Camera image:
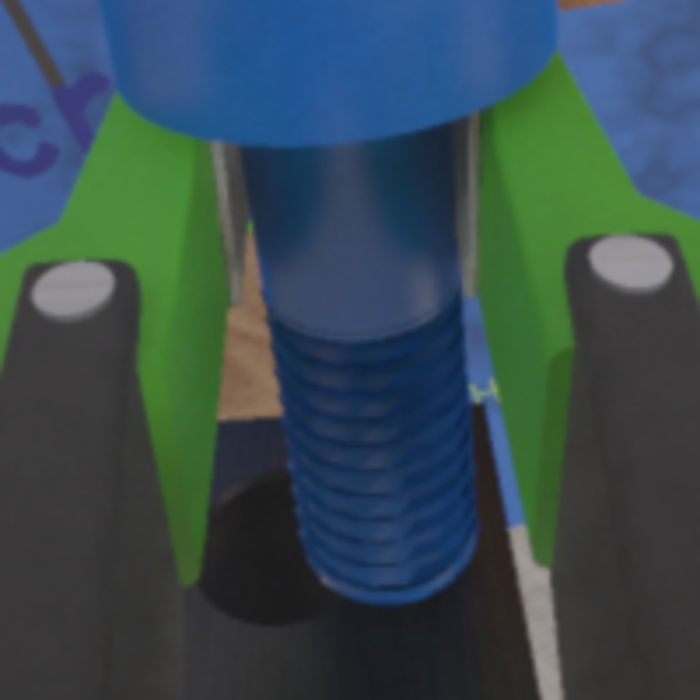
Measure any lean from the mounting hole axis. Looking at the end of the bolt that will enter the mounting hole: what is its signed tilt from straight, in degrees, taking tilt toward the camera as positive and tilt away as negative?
3.4°
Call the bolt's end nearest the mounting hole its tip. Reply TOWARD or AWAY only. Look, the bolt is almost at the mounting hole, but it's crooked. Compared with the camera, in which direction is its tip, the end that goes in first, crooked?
TOWARD
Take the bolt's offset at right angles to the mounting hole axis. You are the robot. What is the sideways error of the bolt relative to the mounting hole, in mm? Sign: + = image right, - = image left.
+12 mm
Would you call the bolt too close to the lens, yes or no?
Yes
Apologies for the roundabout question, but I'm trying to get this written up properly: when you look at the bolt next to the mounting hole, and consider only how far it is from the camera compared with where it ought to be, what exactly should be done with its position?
Move it farther from the camera
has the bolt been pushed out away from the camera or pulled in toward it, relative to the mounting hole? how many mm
pulled in toward the camera, 2 mm
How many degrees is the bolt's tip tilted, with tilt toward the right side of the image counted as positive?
1.6°
